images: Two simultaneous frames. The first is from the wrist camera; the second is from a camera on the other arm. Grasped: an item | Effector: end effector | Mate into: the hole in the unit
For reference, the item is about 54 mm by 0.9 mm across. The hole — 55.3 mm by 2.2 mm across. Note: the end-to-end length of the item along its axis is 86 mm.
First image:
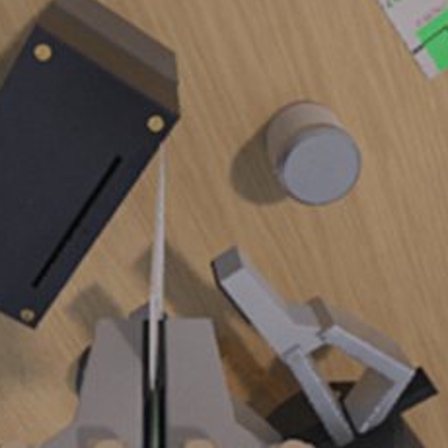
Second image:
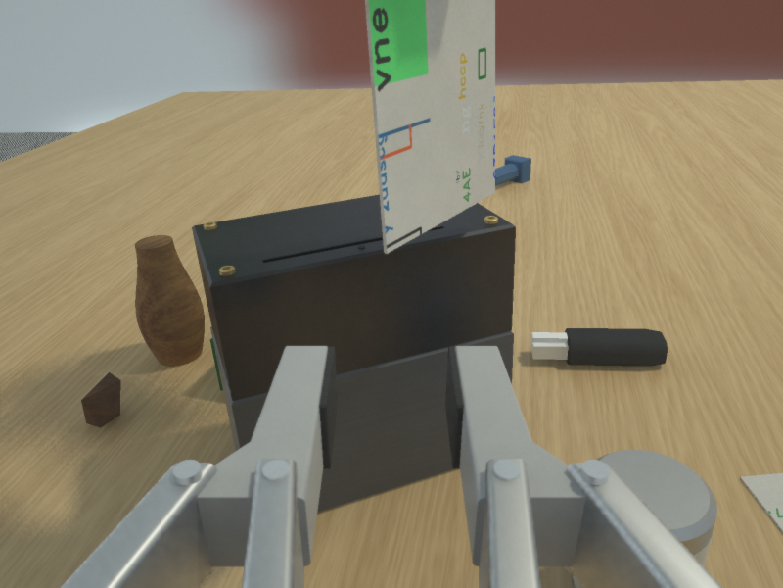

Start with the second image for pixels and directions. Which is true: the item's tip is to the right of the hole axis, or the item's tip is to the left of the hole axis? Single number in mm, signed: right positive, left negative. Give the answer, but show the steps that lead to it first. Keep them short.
Leading end at [445, 220], hole at [357, 243]
Gap along the axis ≈ 10.6 mm
Pushed straight in, it lands at [446, 256]
Its miss has a component of 88.1 px right
Scale that way ≈ 3.53 px/mm
Offset = 88.1 / 3.53 = 25.0 mm
So: 25.0
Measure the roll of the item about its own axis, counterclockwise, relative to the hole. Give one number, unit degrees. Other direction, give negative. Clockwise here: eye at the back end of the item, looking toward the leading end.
33
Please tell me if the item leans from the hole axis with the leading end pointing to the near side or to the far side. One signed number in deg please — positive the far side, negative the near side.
-2
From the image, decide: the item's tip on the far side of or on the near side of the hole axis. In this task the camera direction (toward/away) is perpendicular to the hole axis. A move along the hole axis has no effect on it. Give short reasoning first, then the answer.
The second image: leading end at [445, 220], hole at [357, 243]
The first image: leading end at [161, 228], hole at [74, 225]
Let g be the gap along the axis, d the offset away from the second image's camera, and s the offset to the right in the second image
s ≈ 24.9 mm
In the second image it looks 4.3 mm out along the axis: 0.93 g + 0.38 d - 0.03 s = 4.3
In the first image it looks 25.8 mm across the axis (right is positive): -0.78 d + 0.63 s = 25.8
Solving: g = 10.7 mm, d = -13.0 mm
So: near side
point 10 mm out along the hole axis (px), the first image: [71, 239]
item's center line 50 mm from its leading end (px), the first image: [157, 316]
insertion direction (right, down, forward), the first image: [0.00, -0.48, 0.88]
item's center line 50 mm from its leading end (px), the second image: [439, 16]
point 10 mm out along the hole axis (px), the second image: [354, 210]
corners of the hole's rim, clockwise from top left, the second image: [263, 259], [441, 225], [444, 228], [264, 262]
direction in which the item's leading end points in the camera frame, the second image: [0.07, 0.91, 0.42]
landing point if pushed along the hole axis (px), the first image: [161, 213]
